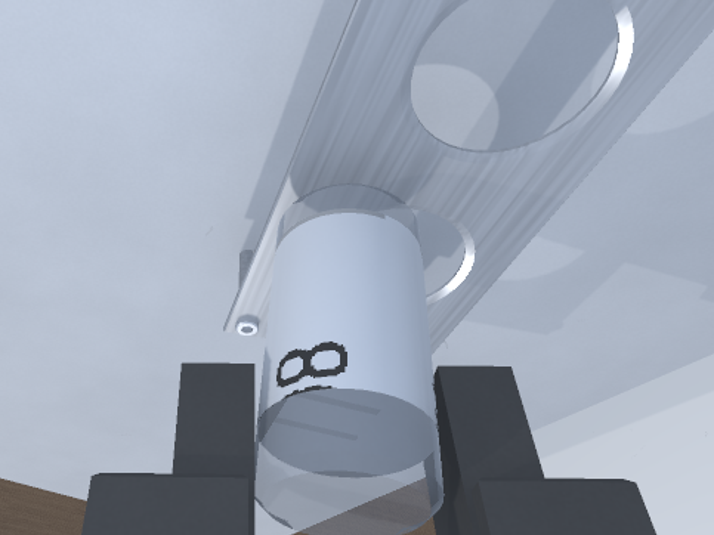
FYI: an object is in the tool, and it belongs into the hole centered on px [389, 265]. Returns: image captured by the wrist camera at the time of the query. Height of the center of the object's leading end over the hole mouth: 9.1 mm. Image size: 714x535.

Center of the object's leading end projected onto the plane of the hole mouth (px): [343, 202]
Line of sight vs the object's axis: 44°
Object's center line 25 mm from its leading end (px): [346, 323]
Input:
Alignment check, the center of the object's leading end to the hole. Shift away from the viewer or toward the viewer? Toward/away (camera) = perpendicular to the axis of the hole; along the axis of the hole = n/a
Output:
Away
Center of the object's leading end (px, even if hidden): [347, 231]
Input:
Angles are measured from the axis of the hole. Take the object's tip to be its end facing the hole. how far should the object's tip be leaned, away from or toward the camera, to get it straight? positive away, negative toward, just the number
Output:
-3°
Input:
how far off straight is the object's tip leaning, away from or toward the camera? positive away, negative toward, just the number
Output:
+3°
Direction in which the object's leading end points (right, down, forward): [0.11, -0.76, 0.64]
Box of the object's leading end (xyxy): [287, 185, 409, 272]
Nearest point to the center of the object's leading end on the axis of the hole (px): [394, 294]
